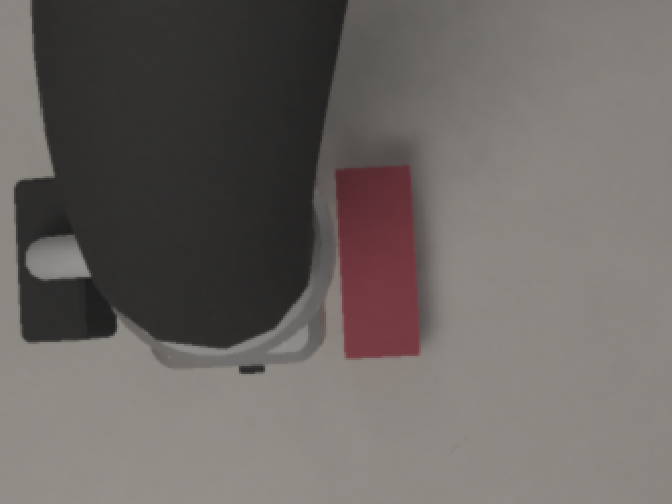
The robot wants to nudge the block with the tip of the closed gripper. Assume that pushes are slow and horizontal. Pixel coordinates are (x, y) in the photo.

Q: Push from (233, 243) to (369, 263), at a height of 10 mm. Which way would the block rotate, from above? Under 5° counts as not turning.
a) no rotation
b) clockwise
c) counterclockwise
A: a
